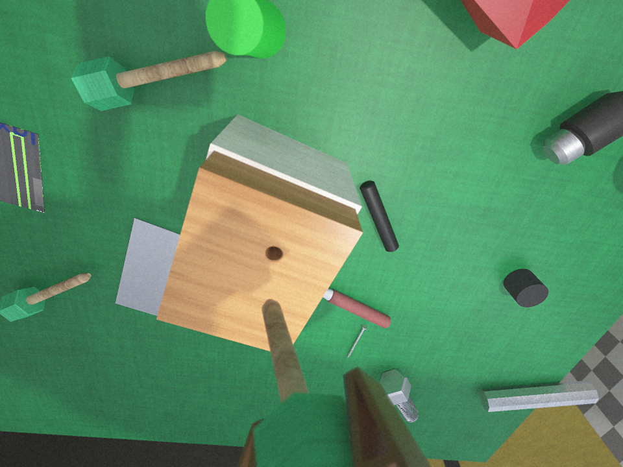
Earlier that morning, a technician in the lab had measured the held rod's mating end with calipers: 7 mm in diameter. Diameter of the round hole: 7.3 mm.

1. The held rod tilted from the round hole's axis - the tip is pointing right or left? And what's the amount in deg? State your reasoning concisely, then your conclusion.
Tip at [269, 302]
50 mm back along its center line: [298, 408]
If it were straight, that would be at [249, 447]
The difference has a component of 41.0 px right
At about 4.19 px/mm, that's 41.0 / 4.19 = 9.8 mm
Its rear end leans asin(9.8 / 50) = 11° that way, so its tip points left
Answer: Left, 11 deg

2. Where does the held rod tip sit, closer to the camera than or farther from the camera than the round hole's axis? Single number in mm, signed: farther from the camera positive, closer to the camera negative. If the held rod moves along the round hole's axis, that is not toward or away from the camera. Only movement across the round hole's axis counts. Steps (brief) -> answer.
Tip at [269, 302], round hole at [273, 254]
Gap along the axis ≈ 19.0 mm
Pushed straight in, it lands at [274, 271]
Its miss has a component of 17.4 px farther from the camera
Scale that way ≈ 1.9 px/mm
Offset = 17.4 / 1.9 = 9.2 mm
Answer: +9.2

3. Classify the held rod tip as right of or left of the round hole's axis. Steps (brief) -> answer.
Tip at [269, 302], round hole at [273, 254]
Gap along the axis ≈ 19.0 mm
Pushed straight in, it lands at [274, 271]
Its miss has a component of 2.9 px right
Scale that way ≈ 2.38 px/mm
Offset = 2.9 / 2.38 = 1.2 mm
Answer: Right

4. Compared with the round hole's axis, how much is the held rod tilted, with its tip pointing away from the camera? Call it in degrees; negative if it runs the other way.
+16

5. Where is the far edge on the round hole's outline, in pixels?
[272, 261]

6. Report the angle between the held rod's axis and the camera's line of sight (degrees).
30 deg

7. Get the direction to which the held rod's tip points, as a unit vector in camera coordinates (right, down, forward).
[-0.25, -0.29, 0.92]

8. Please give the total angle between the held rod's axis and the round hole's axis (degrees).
19 deg
